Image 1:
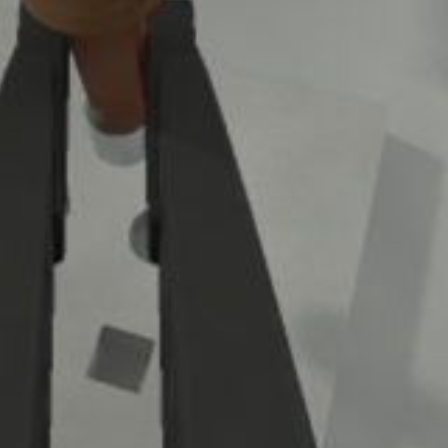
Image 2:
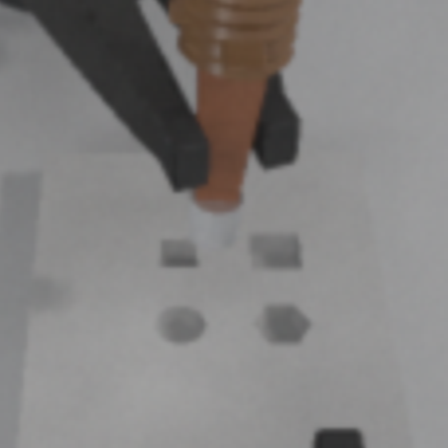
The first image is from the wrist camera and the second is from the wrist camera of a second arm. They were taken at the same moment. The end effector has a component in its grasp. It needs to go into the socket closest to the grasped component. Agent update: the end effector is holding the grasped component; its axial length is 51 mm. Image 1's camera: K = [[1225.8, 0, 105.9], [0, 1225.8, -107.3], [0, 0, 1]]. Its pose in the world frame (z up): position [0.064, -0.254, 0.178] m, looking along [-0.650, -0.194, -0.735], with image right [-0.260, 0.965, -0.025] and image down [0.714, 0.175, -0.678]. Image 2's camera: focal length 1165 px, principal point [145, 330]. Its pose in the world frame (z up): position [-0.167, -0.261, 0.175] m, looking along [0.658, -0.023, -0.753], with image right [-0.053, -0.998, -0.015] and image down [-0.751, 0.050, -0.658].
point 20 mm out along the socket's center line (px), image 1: [161, 167]
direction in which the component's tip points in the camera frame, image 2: [-0.05, 0.70, 0.72]
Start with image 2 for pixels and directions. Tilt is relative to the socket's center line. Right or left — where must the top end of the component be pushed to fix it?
It must be pushed to the left.
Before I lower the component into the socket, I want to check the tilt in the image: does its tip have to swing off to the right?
Yes
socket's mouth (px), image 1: [160, 236]
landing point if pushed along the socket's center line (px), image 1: [126, 223]
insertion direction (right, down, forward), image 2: [0.02, 0.66, 0.75]
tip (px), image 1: [124, 138]
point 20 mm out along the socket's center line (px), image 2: [181, 250]
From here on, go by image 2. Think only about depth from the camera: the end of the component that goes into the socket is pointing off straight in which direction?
Toward the camera
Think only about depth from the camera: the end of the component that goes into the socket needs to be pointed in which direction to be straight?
Away from the camera
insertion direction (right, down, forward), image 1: [0.02, 0.68, 0.73]
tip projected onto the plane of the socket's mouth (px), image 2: [208, 326]
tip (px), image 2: [212, 234]
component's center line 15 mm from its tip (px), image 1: [113, 78]
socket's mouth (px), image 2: [180, 324]
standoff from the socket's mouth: 2.44 cm
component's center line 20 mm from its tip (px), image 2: [223, 141]
